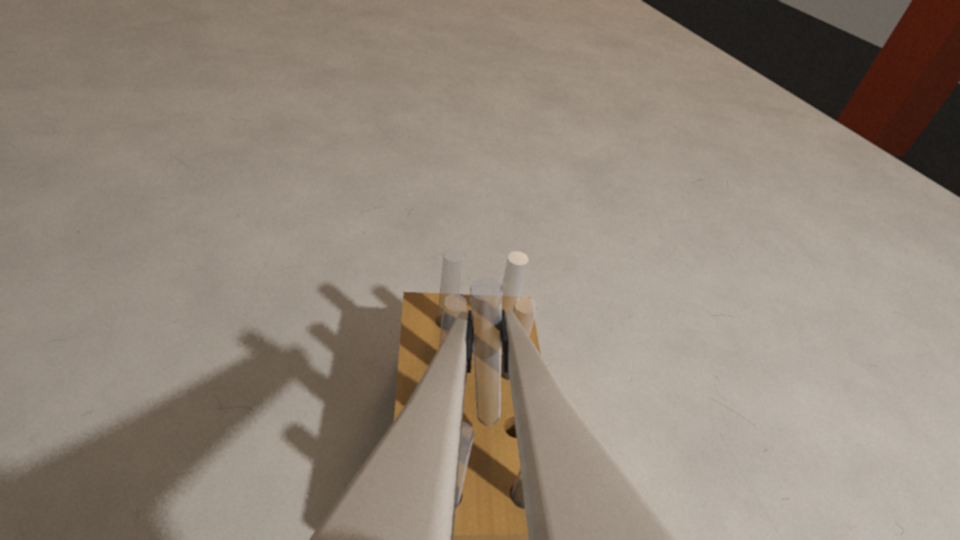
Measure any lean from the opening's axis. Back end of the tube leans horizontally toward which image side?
Left

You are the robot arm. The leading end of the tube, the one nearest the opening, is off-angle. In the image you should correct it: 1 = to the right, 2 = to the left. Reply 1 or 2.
2

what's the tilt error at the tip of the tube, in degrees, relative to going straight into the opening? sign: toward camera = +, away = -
-5°

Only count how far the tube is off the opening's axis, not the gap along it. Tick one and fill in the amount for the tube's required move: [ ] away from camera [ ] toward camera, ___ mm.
Away from camera, 8 mm

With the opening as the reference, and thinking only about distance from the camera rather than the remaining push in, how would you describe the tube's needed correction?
Further from the camera

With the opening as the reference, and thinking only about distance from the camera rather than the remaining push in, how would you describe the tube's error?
Closer to the camera than the target

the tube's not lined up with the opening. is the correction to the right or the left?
to the right

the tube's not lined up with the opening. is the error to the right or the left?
to the left
